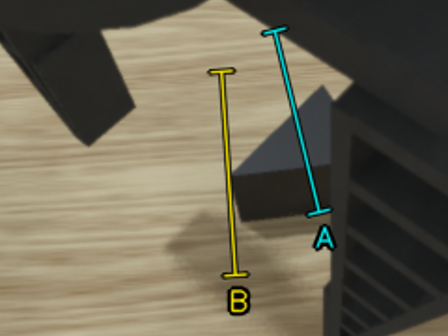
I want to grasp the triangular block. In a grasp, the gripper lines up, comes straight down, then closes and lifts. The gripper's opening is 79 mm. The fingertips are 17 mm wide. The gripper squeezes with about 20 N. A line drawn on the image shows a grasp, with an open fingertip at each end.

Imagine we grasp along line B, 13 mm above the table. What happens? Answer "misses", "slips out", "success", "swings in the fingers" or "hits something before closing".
success
